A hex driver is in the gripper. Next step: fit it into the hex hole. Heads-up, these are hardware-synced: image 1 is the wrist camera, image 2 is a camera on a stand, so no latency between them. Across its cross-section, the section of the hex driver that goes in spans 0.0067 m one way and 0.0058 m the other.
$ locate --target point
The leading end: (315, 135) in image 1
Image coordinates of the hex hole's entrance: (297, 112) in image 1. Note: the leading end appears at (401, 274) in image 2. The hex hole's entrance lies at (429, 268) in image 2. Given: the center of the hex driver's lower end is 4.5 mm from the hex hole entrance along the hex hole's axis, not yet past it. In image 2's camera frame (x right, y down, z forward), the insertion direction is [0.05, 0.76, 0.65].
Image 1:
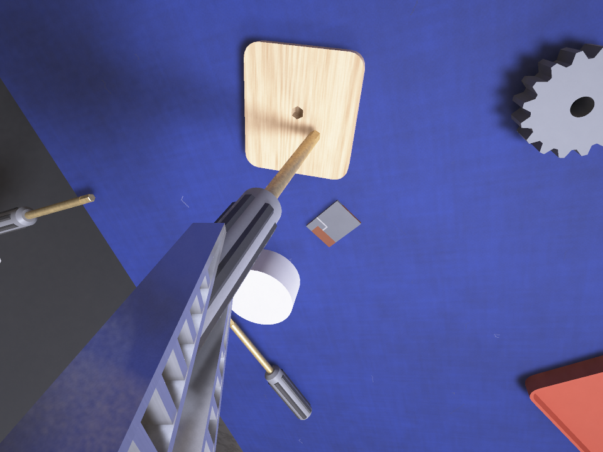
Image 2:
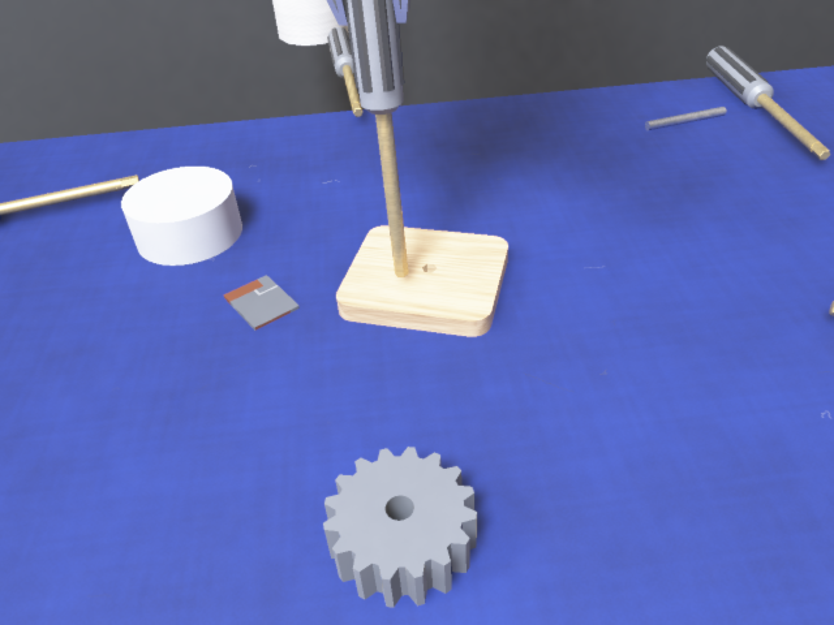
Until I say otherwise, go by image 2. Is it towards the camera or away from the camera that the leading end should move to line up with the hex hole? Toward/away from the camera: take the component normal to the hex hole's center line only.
Away
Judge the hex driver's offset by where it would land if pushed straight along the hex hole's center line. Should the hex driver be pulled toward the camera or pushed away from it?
pushed
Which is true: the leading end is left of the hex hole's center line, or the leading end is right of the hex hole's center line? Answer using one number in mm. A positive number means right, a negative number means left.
-13.3
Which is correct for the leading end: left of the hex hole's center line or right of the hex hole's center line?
Left
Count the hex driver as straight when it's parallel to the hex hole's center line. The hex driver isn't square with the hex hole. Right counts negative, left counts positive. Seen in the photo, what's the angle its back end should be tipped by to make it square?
-2°
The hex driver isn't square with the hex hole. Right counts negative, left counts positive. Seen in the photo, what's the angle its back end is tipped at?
2°
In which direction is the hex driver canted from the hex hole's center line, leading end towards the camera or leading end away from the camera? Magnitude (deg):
5° towards
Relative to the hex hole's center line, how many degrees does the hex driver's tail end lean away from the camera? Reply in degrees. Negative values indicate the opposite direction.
5
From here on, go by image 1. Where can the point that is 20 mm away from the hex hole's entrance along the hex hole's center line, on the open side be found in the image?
(288, 122)
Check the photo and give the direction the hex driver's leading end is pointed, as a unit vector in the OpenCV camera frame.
[0.29, -0.55, 0.78]
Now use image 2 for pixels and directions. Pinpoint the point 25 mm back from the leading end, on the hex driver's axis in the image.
(396, 227)
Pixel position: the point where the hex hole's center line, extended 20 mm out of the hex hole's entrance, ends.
(427, 233)
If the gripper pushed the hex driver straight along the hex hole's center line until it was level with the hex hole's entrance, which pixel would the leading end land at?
(402, 281)
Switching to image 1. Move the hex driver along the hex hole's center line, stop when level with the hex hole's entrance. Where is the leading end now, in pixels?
(316, 133)
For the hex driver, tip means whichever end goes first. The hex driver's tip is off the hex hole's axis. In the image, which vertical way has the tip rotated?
Up
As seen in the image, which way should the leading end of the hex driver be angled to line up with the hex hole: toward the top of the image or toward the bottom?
bottom
